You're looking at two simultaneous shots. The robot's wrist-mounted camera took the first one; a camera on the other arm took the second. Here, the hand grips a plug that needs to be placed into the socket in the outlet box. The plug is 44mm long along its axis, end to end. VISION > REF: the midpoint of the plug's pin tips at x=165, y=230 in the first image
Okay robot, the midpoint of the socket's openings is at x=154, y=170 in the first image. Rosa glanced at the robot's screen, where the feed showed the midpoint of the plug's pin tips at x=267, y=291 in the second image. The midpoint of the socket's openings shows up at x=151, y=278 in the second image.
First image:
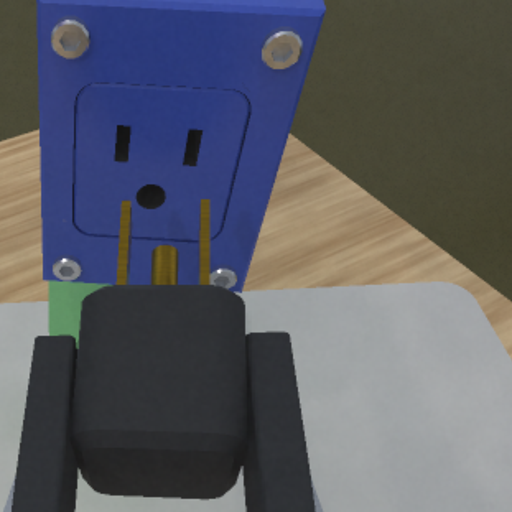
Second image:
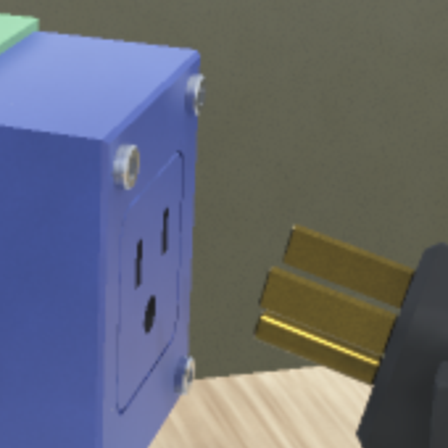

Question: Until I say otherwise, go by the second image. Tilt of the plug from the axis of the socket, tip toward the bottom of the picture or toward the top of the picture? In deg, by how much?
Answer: 12° up

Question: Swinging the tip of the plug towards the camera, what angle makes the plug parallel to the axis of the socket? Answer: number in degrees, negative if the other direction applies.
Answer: -6

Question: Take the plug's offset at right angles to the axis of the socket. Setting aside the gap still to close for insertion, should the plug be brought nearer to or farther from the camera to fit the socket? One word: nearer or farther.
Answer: nearer

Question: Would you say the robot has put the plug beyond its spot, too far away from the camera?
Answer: Yes

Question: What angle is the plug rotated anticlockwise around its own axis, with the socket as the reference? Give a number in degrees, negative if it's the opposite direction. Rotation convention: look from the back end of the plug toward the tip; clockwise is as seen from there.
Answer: 7

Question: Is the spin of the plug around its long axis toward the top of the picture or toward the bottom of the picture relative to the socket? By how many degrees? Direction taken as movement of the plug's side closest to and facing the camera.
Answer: 7° down
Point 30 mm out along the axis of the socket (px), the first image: x=153, y=282
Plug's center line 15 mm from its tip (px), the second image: x=365, y=330
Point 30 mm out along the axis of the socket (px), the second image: x=351, y=314
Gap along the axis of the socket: 17.3 mm
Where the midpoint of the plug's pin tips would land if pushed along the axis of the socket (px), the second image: x=155, y=272
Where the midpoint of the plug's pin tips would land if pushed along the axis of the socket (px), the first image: x=164, y=169
